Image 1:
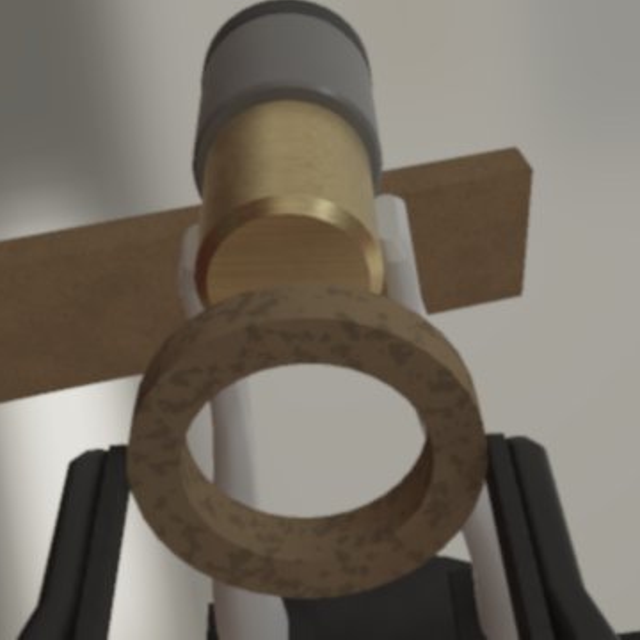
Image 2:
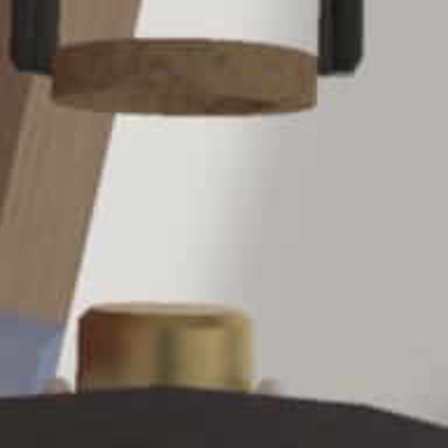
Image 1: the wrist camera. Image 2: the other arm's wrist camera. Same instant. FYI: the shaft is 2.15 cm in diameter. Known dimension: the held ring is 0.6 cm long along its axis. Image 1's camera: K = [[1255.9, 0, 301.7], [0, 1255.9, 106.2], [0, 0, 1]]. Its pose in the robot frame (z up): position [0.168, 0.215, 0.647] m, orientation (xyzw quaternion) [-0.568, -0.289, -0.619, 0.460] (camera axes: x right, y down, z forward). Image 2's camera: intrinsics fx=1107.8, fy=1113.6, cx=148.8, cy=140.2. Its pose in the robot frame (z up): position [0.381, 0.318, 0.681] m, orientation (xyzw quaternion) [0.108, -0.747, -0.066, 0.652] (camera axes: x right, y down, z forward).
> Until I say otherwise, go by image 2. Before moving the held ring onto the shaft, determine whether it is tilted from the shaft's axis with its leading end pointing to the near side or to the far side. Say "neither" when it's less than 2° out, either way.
neither
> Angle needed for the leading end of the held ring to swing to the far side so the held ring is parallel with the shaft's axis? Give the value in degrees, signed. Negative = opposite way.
0
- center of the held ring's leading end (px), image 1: (306, 425)
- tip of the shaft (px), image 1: (288, 284)
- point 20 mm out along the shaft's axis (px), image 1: (290, 399)
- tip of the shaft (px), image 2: (165, 307)
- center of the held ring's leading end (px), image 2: (183, 105)
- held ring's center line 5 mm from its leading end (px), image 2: (184, 64)
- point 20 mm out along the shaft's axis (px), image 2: (169, 142)
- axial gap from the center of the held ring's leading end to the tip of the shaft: 24.6 mm
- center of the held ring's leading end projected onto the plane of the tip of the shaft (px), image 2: (178, 307)
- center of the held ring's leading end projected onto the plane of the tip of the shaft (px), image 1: (302, 279)
